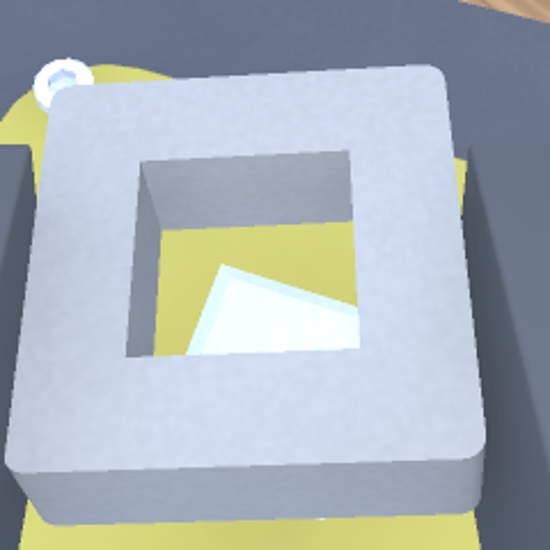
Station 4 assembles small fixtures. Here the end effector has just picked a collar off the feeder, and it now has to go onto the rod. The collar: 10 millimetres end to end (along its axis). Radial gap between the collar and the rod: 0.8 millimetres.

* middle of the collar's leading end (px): (257, 315)
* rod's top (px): (269, 355)
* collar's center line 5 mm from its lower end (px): (250, 282)
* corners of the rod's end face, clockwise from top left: (231, 278), (351, 316), (311, 438), (185, 395)
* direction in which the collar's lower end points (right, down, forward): [0.11, 0.65, 0.75]
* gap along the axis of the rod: 9.7 mm
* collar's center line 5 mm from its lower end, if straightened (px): (254, 288)
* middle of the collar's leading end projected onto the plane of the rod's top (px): (262, 361)
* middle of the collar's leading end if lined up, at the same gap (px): (265, 308)
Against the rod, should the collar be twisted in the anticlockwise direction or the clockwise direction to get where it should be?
clockwise
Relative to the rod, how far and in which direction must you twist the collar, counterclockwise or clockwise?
Twist it 20° clockwise.
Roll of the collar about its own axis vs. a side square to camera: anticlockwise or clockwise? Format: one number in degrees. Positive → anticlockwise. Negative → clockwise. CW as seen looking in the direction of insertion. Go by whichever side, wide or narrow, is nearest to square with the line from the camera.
-11
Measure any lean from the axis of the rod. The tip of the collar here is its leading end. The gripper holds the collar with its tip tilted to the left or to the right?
The tip is tilted to the right.
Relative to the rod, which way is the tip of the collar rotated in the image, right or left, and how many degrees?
Right, 3 degrees
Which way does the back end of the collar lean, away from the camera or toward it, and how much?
Away from the camera, 5 degrees.
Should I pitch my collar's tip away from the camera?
Yes.
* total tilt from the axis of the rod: 6 degrees
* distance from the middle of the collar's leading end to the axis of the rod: 0.8 mm
